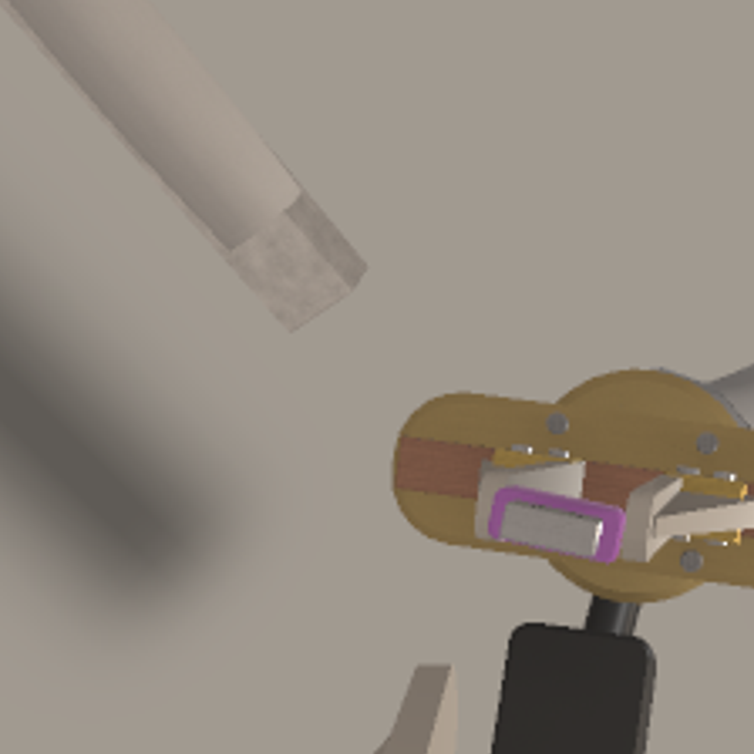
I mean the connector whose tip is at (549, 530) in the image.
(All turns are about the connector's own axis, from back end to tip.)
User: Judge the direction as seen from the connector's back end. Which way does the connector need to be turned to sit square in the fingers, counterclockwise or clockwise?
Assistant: clockwise
